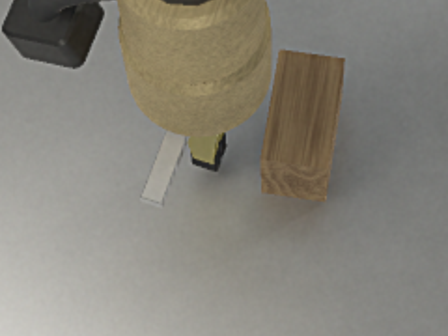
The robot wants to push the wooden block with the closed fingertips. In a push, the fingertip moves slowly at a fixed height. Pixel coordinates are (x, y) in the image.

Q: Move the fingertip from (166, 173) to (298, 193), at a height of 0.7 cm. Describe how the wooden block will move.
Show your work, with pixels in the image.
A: In the image, it goes mostly right.
The center of mass is at (302, 126). Projected to the push's height, it's at (302, 139).
The push's line passes below the center of mass.
Pushing right, below the center of mass, turns it counterclockwise.
Answer: It slides, and turns counterclockwise by about 40° (seen from above).
